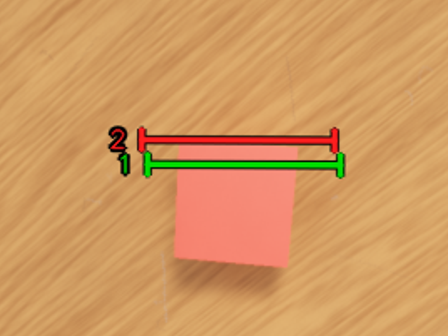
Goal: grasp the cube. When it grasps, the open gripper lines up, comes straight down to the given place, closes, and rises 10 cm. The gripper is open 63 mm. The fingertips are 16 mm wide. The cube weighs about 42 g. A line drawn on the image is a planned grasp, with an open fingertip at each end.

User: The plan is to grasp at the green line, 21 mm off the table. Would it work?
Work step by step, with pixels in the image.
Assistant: Open fingertips: (147, 164) and (340, 165)
Way in: clear.
The fingers overlap it by 15 mm from their tips.
Width at the pads: 36 mm
Once gripped, the pads press on it head-on.
Weight: about 42 g
Center of mass: (238, 202), 14 mm horizontally from the middle of where it's gripped
The pads can hold that.
Answer: Yes.
